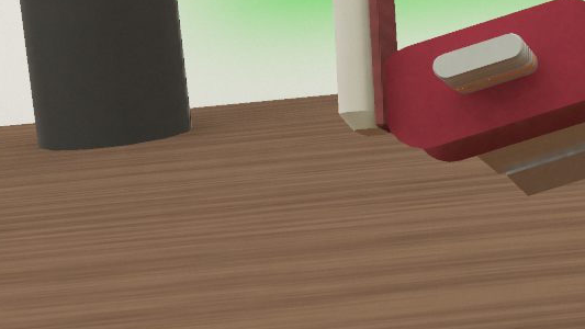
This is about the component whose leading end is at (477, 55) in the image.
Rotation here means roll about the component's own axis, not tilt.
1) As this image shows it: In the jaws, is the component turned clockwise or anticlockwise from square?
Anticlockwise
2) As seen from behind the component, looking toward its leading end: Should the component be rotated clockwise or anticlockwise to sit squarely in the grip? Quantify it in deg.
Anticlockwise, 13 degrees
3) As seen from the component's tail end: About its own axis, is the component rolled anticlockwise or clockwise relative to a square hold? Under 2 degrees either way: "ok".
Clockwise
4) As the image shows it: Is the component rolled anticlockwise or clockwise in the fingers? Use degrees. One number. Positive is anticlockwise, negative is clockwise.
13
